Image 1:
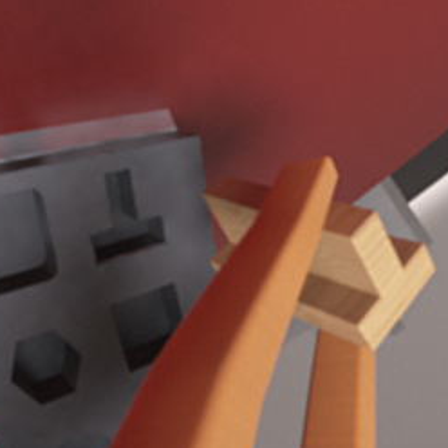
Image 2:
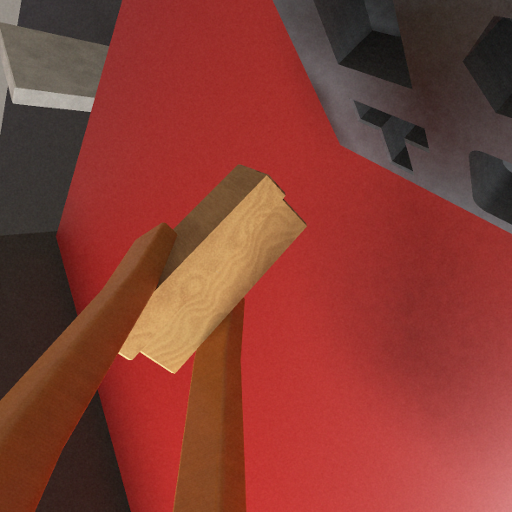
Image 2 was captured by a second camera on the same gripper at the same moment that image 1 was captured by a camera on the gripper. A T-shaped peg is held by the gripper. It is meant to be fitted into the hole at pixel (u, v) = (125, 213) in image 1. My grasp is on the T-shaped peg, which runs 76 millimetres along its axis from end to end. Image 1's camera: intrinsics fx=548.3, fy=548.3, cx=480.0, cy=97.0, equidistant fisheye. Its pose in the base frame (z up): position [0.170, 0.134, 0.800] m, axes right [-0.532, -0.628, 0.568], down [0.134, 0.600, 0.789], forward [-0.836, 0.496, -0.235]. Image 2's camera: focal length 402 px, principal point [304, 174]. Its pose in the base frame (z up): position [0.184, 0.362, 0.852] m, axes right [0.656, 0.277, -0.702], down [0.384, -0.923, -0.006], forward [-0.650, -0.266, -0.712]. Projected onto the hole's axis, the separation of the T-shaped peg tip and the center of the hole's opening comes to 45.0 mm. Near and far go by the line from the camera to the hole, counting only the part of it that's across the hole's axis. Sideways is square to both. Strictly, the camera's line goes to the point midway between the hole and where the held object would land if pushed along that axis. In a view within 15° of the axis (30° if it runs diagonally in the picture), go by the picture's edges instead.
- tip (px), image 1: [232, 219]
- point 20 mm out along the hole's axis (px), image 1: [145, 223]
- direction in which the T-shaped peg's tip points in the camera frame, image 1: [-0.85, -0.03, 0.52]
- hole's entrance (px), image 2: [393, 142]
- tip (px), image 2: [278, 195]
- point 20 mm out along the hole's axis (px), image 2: [361, 178]
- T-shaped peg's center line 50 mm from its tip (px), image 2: [190, 289]
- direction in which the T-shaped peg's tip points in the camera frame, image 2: [0.66, -0.71, 0.23]
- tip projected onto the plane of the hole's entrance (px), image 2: [348, 122]
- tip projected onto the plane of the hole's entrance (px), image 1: [176, 199]
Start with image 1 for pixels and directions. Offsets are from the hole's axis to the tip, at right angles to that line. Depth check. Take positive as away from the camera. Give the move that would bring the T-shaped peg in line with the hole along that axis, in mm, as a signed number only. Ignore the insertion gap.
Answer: -20.7
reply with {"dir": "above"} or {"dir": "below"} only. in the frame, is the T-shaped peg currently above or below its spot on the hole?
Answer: {"dir": "above"}
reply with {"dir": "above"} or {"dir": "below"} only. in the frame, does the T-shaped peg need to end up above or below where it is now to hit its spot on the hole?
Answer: {"dir": "below"}
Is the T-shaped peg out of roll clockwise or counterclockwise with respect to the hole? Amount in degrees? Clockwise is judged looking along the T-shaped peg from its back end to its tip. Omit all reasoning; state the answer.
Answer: counterclockwise, 24°
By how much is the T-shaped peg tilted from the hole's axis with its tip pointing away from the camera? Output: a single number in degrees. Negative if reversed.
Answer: 1
